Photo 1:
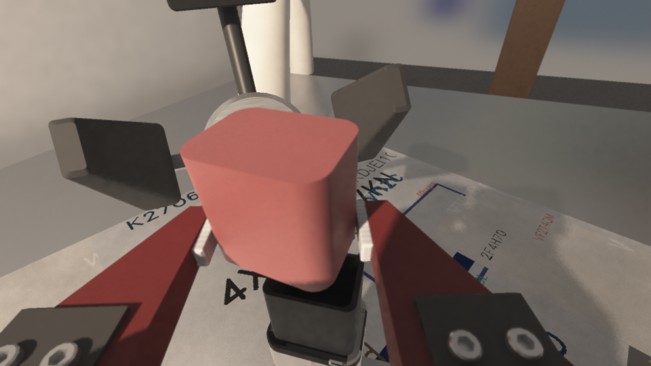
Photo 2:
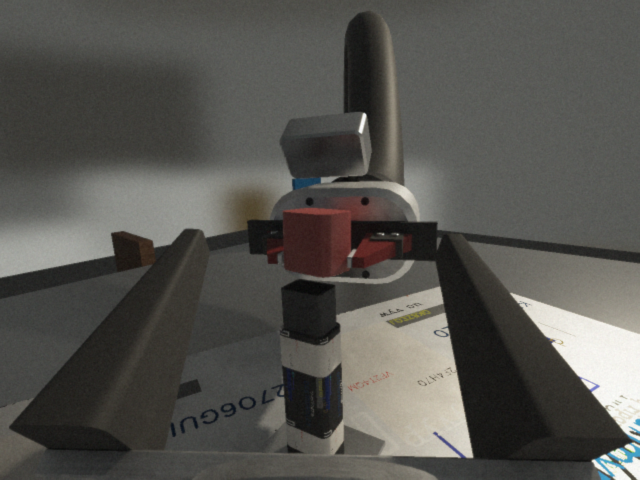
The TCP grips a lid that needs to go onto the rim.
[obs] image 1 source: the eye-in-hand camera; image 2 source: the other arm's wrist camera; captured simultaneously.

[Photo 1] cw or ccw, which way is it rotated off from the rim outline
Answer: cw

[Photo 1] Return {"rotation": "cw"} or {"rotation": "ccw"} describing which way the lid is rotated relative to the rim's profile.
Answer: {"rotation": "cw"}

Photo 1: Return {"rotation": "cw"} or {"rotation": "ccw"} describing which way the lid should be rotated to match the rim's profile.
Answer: {"rotation": "ccw"}

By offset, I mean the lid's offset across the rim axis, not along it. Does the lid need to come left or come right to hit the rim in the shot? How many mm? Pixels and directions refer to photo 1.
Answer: Right, 5.4 mm

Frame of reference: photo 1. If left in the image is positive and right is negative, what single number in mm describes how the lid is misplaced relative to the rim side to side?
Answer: +5.4 mm

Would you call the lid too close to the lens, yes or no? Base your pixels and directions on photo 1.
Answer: No

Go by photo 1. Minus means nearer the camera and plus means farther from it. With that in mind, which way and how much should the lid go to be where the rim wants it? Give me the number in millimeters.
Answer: -2.9 mm

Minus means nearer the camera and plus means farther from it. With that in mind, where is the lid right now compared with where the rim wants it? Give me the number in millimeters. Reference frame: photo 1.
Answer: +2.9 mm

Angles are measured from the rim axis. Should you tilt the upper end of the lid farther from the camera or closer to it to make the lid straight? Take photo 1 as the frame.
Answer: farther

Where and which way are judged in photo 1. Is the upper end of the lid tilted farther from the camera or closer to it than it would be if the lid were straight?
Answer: closer

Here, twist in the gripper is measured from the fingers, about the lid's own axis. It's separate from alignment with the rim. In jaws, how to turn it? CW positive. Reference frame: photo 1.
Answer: -24°

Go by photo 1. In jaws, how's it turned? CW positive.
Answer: +24°
